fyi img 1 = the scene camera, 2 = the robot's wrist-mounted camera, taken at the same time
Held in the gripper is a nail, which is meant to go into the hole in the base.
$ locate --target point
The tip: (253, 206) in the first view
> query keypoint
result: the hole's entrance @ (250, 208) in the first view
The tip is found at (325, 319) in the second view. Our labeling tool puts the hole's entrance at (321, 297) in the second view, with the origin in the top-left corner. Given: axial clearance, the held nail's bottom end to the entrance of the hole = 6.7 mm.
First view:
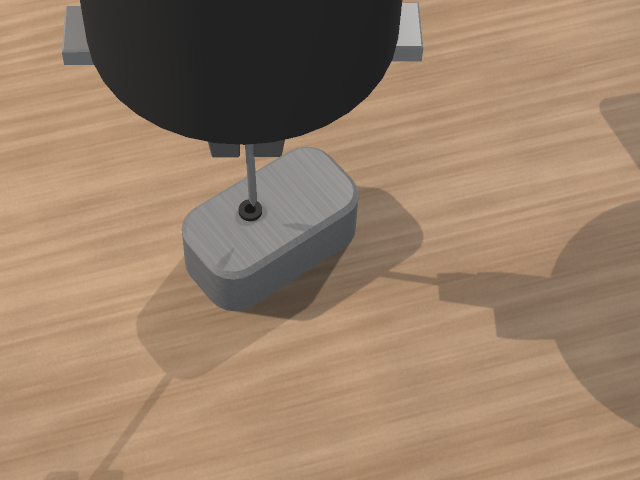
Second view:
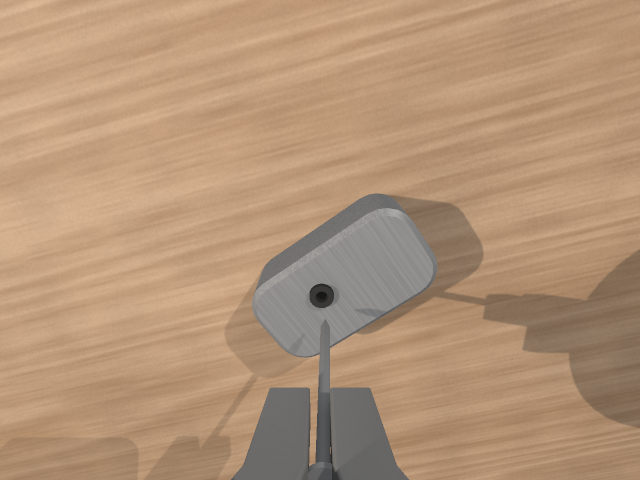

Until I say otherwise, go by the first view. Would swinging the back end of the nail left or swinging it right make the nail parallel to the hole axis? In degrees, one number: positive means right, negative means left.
1.3
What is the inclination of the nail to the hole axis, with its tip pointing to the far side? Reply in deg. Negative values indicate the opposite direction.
1.2
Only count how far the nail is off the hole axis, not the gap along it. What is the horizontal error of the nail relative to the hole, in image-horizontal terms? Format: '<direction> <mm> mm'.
right 1.0 mm
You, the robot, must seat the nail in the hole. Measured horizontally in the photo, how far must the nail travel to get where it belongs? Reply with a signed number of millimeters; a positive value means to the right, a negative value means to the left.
-1.0 mm
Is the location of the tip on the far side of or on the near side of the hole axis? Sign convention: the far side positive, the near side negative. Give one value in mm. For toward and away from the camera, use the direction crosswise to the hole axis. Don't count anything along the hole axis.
-3.5
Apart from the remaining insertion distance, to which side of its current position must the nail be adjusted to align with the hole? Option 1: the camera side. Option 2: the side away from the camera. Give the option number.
2
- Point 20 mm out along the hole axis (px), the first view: (249, 171)
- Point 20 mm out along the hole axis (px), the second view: (321, 336)
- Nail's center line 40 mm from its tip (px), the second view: (323, 440)
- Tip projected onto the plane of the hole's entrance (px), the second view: (325, 307)
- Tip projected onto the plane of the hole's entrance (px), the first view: (253, 218)
